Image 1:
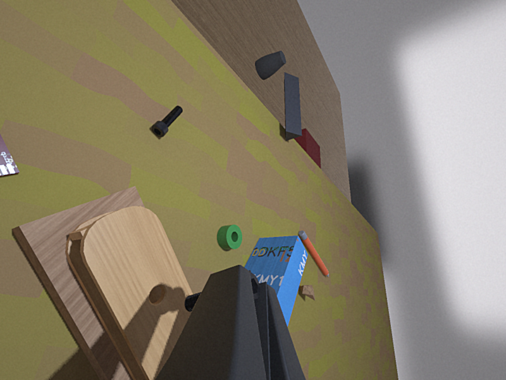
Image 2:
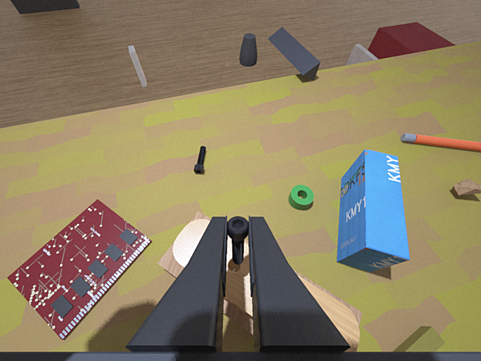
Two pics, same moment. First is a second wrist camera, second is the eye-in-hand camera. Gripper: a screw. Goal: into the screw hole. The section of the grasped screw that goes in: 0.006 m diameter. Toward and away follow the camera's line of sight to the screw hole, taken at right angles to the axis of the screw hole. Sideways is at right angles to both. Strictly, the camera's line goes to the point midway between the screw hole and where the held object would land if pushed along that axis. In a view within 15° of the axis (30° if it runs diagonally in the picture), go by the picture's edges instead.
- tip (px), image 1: [189, 303]
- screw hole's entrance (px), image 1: [157, 294]
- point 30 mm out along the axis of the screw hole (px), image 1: [205, 302]
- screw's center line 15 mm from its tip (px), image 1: [219, 295]
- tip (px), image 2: [237, 259]
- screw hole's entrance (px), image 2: [234, 265]
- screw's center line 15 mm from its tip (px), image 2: [237, 243]
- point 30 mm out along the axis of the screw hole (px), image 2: [234, 253]
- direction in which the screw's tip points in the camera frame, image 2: [0.00, 0.75, 0.66]
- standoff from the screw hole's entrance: 20.1 mm
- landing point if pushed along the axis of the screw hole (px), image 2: [237, 266]
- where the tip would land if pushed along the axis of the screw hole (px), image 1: [160, 298]
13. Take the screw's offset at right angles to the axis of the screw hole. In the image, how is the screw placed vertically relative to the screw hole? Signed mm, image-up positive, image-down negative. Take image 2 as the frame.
-0.9 mm
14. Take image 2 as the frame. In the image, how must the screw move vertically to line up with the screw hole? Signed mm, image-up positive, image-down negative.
+0.9 mm
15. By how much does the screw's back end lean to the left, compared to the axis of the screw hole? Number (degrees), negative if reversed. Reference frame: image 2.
1
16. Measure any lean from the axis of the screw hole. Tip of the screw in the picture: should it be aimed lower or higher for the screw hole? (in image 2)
higher
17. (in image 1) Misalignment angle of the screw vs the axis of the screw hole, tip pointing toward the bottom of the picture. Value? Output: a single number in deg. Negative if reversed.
17
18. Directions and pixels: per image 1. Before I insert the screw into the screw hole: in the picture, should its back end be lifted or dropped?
Dropped
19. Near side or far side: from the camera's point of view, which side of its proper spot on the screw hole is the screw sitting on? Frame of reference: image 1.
Far side
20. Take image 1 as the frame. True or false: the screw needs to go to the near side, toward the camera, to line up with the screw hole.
True
